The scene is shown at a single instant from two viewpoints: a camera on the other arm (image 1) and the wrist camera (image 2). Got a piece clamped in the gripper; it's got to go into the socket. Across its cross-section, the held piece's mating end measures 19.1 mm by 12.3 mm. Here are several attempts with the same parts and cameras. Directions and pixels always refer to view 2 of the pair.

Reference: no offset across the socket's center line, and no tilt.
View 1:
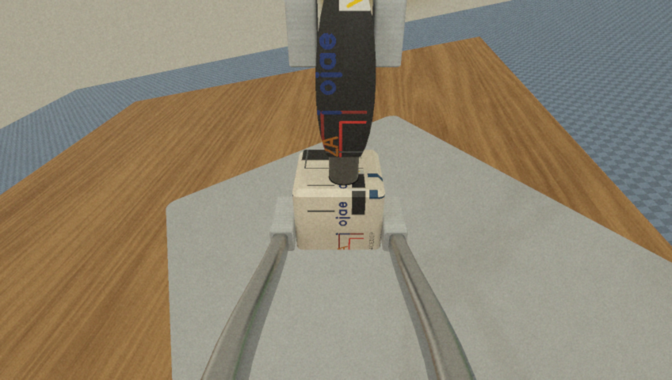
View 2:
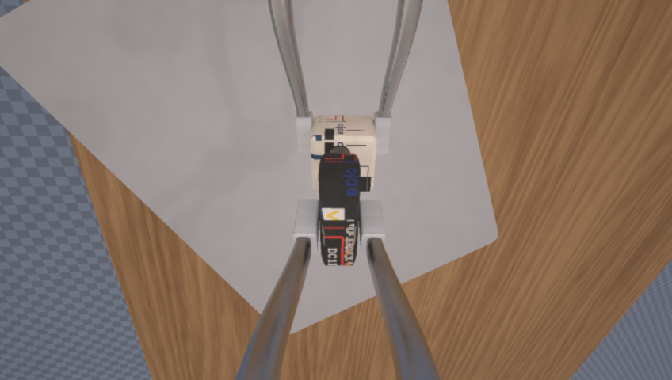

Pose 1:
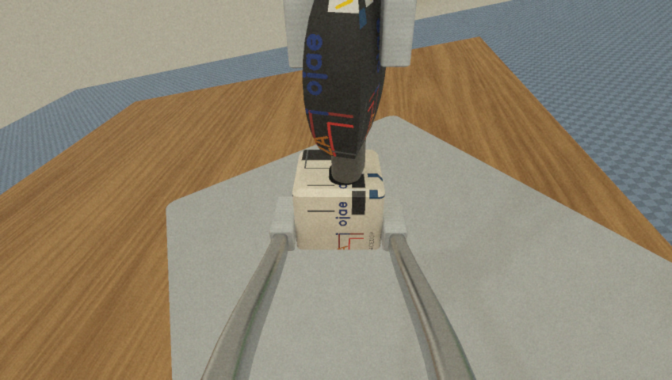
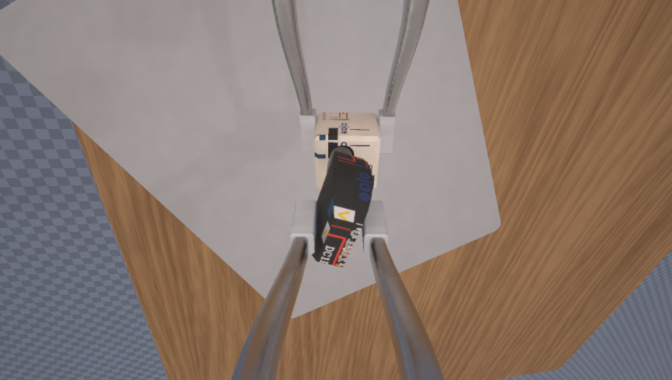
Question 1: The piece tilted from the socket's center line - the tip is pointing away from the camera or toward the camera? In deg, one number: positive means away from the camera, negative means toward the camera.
3

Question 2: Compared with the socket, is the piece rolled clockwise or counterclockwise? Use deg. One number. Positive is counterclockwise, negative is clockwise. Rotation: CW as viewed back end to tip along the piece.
-17
